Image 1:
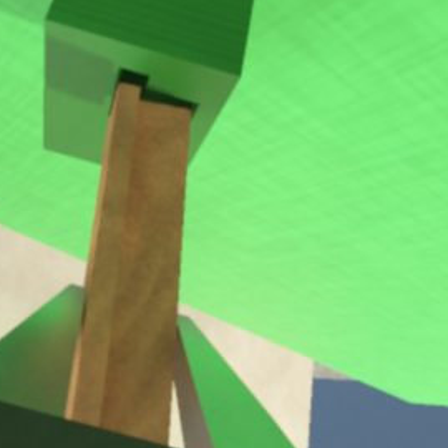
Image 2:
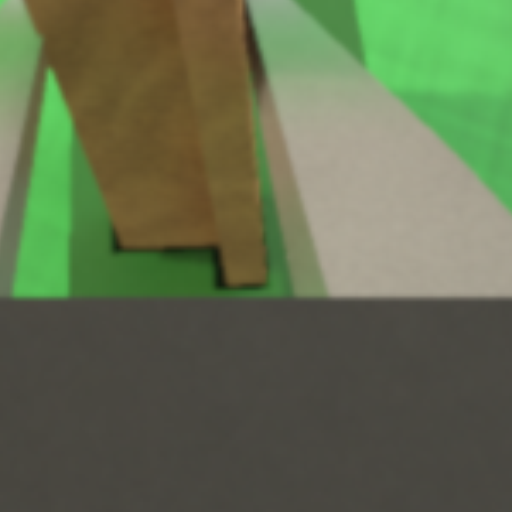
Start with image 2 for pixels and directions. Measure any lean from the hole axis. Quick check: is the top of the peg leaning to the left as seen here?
Yes.
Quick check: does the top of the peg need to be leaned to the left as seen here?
No.
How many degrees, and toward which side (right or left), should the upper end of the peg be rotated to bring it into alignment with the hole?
7° to the right
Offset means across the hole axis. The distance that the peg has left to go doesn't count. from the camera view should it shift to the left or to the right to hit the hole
to the left
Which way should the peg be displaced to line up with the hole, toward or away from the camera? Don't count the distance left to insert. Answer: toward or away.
away
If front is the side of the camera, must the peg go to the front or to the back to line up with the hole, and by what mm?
To the back, 2.0 mm.
